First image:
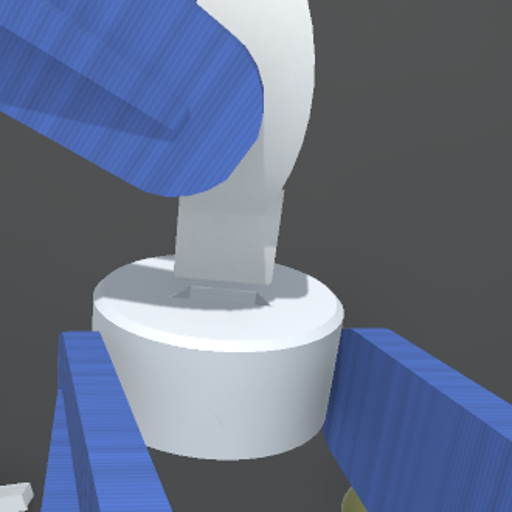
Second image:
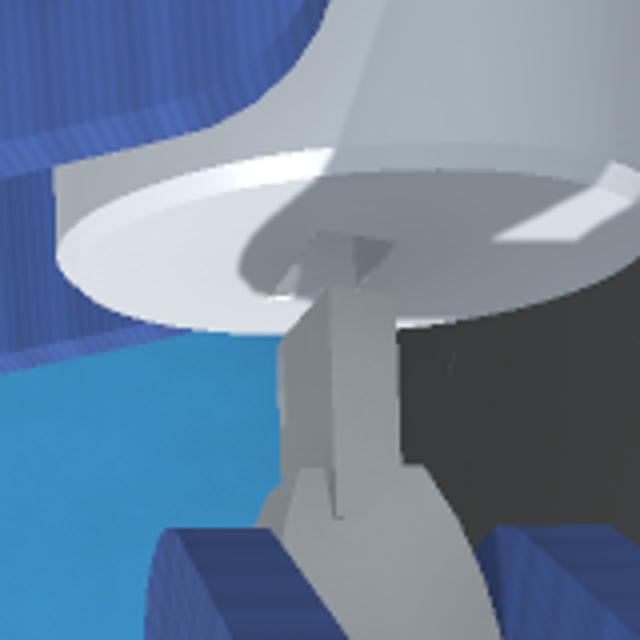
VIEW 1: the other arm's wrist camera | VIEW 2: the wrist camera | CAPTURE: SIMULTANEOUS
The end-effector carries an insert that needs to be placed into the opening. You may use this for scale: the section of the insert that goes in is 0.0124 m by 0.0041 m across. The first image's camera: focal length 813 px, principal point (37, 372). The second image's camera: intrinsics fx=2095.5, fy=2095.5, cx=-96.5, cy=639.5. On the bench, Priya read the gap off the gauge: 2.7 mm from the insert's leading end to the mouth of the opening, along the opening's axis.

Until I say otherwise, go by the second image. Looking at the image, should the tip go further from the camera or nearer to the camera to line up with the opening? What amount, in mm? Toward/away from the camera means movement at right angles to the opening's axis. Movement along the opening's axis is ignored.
0.2 mm further
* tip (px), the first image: (222, 275)
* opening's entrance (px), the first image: (222, 295)
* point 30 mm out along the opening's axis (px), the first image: (247, 53)
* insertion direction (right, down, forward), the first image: [0.01, 0.89, 0.46]
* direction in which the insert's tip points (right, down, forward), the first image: [0.00, 0.89, 0.47]
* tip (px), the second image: (338, 314)
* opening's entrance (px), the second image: (335, 267)
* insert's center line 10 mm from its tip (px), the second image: (343, 493)
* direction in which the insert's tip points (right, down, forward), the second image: [-0.01, -0.99, 0.11]
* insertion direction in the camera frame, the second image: [-0.02, -0.99, 0.11]
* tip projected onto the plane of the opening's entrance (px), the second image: (336, 266)
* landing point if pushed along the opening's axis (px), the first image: (220, 294)
